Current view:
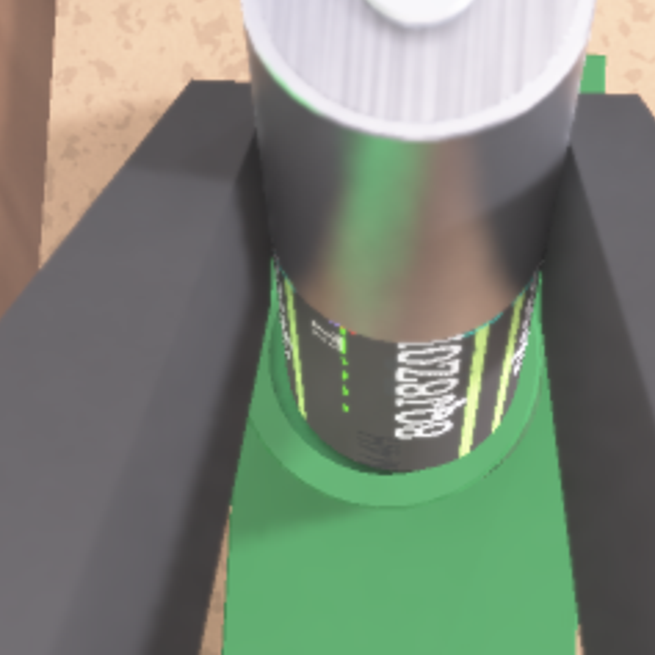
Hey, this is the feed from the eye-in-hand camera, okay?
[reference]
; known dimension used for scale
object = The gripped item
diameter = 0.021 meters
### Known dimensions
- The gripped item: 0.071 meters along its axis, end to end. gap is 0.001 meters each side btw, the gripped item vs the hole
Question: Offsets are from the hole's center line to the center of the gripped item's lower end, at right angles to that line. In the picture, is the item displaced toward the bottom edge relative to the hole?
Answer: Yes
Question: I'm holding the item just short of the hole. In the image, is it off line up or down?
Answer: down
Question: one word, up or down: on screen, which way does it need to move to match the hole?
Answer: up
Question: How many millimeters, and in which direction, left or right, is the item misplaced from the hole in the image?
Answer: 2.6 mm, right
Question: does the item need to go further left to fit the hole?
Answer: yes
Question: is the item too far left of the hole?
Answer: no
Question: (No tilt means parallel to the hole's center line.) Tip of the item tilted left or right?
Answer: Left
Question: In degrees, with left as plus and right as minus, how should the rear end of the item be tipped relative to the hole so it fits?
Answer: +5°
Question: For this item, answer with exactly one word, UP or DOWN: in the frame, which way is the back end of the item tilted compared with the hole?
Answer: UP
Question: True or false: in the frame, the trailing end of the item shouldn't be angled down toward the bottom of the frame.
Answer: False
